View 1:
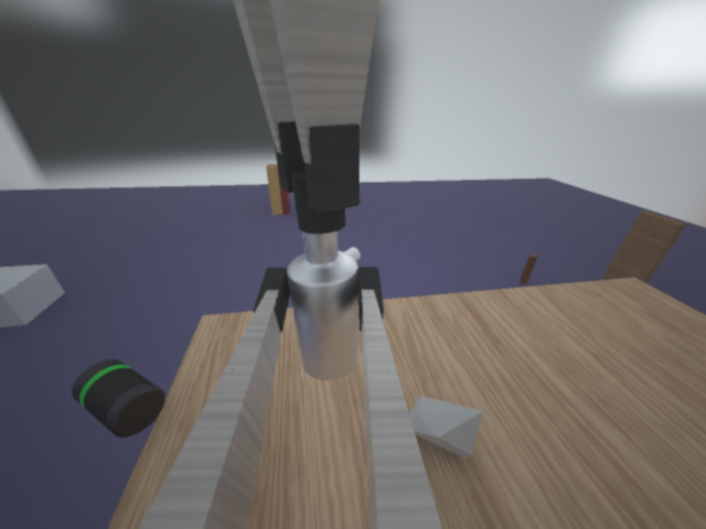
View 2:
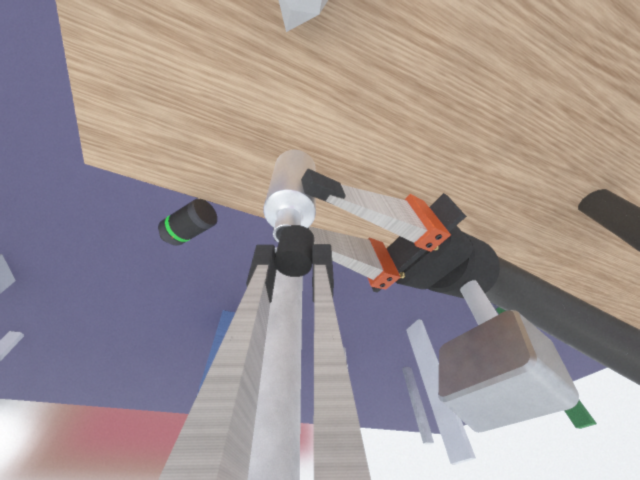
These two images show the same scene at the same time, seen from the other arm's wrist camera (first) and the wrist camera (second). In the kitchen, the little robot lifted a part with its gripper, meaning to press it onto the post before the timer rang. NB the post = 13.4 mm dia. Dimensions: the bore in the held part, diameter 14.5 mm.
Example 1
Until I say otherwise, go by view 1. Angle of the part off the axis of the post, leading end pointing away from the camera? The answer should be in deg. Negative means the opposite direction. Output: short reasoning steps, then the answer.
If it were straight, the part would be seen about 68° from end-on
It's seen about 71° from end-on
Its back end leans 71 - 68 = 3° away from the camera, so its leading end points towards the camera
Answer: -3
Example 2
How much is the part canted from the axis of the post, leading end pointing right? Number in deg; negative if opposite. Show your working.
Leading end at [322, 225]
10 mm back along its center line: [319, 198]
If it were straight, that would be at [320, 198]
The difference has a component of 0.7 px left
At about 2.93 px/mm, that's 0.7 / 2.93 = 0.2 mm
Its back end leans asin(0.2 / 10) = 1° that way, so its leading end points right
Answer: 1
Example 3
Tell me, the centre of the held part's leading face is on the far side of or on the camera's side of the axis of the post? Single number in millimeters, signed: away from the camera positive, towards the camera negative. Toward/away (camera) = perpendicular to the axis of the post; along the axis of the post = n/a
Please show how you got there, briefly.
View 1: leading end at [322, 225], post at [318, 222]
View 2: leading end at [297, 237], post at [286, 235]
Let g be the gap along the axis, d the offset away from view 1's camera, and s the offset to the right in view 1
s ≈ 1.2 mm
In view 1 it looks -1.4 mm out along the axis: 0.93 g + 0.37 d = -1.4
In view 2 it looks 5.4 mm across the axis (right is positive): -0.97 d + 0.24 s = 5.4
Solving: g = 0.6 mm, d = -5.3 mm
Answer: -5.3
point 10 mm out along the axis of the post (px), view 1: [316, 196]
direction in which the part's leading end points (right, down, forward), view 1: [0.04, 0.89, 0.46]
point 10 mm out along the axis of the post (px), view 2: [284, 249]
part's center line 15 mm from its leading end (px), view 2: [293, 259]
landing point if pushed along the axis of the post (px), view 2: [297, 237]
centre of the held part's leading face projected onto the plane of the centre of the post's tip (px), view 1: [322, 227]
